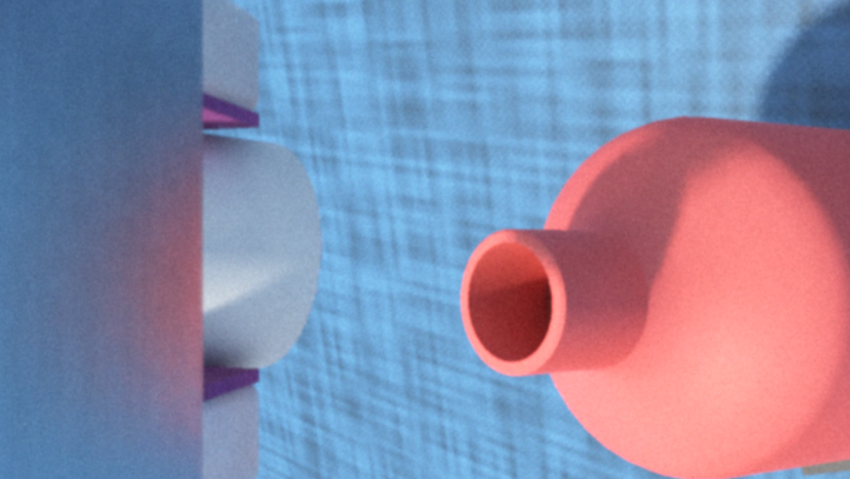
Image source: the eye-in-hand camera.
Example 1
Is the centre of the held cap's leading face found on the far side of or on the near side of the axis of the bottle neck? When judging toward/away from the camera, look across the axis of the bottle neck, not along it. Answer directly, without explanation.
near side

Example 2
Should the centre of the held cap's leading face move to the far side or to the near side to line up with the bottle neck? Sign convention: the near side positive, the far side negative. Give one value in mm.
-3.5

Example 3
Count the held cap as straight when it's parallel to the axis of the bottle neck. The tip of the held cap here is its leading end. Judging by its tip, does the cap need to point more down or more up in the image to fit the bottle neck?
up

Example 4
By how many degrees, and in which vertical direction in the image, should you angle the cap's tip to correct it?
4° up

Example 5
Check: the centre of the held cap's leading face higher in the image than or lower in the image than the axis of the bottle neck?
higher

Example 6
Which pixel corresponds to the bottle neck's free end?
(508, 302)

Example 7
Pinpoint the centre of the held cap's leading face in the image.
(260, 255)

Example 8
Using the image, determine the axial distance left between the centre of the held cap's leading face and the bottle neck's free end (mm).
42.6

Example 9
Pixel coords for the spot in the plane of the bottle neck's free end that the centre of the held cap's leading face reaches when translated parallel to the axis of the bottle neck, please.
(524, 254)

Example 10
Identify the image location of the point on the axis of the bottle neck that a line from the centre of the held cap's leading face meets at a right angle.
(247, 309)
